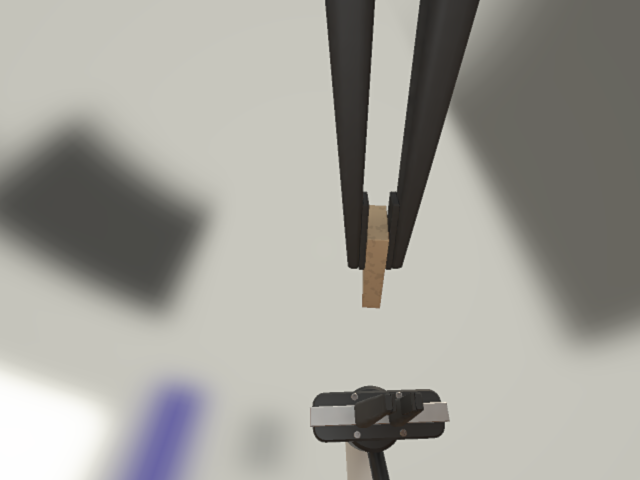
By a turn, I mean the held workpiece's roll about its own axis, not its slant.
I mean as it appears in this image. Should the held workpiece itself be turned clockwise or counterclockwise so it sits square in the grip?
counterclockwise
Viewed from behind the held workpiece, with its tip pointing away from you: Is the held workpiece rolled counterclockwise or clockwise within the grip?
clockwise
